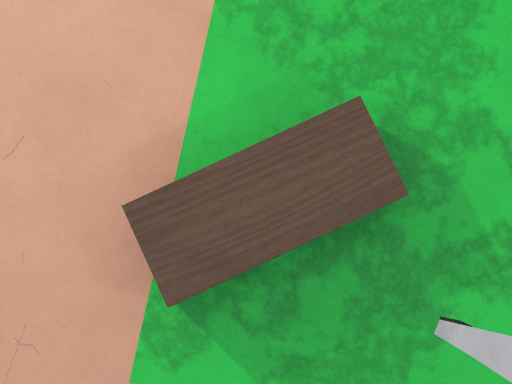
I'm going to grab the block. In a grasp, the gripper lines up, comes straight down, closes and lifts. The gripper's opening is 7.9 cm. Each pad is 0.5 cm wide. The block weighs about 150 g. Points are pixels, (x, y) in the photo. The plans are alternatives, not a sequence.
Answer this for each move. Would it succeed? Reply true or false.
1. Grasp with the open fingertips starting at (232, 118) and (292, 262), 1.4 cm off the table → true
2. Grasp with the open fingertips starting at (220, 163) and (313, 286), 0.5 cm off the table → true
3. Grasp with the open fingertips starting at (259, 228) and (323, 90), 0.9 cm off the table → false
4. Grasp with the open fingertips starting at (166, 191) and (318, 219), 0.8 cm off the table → false
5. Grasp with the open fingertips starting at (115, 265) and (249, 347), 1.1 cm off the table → false
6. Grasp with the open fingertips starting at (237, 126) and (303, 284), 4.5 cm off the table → false
